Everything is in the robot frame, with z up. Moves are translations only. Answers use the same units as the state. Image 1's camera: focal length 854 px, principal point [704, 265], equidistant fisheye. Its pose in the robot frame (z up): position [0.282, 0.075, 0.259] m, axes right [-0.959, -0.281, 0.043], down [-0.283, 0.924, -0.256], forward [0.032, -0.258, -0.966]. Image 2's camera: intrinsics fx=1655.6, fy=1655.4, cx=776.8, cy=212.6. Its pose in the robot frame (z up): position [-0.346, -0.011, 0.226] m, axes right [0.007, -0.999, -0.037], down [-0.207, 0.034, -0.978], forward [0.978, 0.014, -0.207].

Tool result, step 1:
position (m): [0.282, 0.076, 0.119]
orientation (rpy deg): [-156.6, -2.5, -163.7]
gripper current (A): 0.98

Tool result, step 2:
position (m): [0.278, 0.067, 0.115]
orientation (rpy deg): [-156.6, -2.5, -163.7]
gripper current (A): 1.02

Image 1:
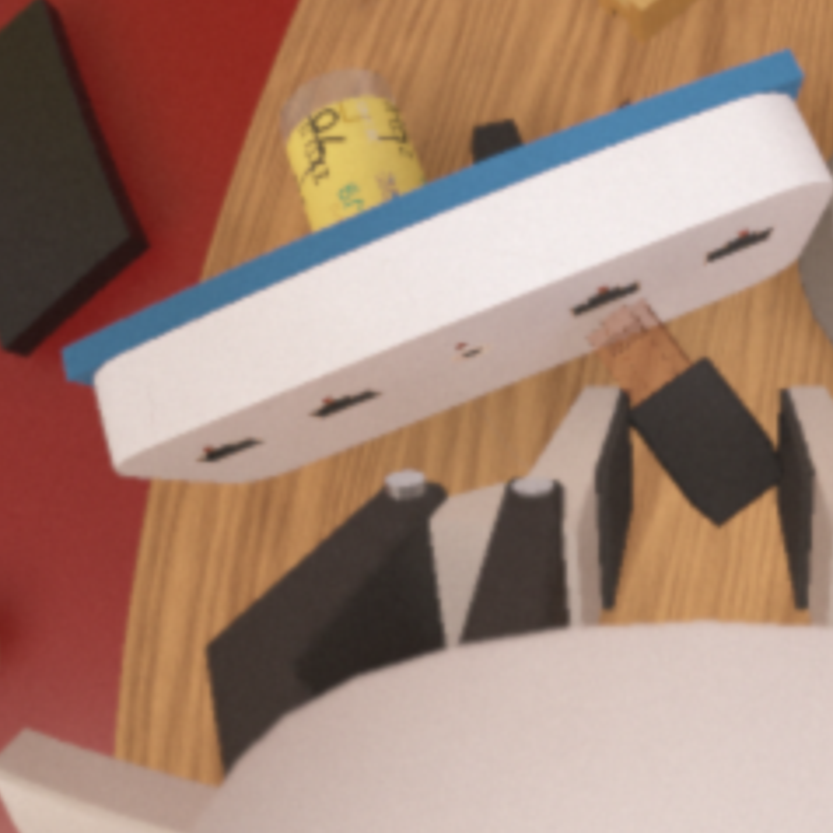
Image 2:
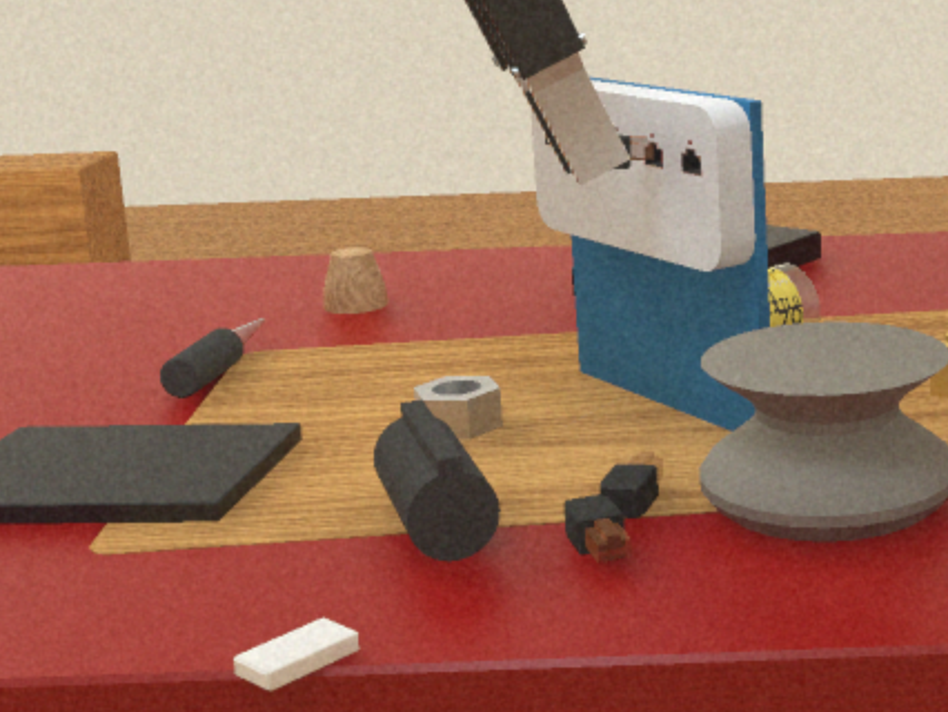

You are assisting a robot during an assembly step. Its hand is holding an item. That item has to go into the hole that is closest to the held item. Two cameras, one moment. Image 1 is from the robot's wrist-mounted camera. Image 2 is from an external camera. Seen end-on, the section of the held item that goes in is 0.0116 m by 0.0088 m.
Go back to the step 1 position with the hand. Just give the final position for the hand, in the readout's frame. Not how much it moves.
[0.282, 0.076, 0.119]

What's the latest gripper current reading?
1.02 A
